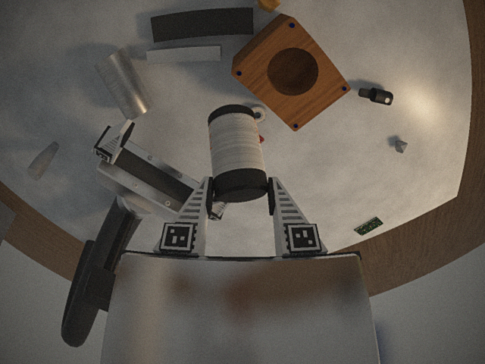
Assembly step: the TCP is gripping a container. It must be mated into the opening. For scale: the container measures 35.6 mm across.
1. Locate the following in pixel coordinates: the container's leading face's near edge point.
(225,105)
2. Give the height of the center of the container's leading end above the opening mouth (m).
0.030
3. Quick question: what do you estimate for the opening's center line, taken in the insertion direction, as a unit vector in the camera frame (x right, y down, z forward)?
[0.00, -0.71, 0.70]
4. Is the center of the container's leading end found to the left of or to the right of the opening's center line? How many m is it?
0.055 m left
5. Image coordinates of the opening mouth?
(293,72)
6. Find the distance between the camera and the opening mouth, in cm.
19.7 cm
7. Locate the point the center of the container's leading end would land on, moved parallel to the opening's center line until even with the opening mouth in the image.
(232,100)
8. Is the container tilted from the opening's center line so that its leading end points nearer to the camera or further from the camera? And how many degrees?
27° nearer
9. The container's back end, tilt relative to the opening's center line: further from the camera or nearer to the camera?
Further
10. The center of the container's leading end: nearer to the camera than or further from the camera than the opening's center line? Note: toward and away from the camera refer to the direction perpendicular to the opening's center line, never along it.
Further
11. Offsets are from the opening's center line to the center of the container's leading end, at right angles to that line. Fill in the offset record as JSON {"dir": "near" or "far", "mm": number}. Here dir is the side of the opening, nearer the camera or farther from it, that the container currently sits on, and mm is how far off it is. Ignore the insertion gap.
{"dir": "far", "mm": 15}
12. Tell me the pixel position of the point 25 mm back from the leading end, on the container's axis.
(235,145)
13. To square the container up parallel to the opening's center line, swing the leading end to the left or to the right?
Right
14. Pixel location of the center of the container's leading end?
(231,117)
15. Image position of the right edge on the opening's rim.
(318,69)
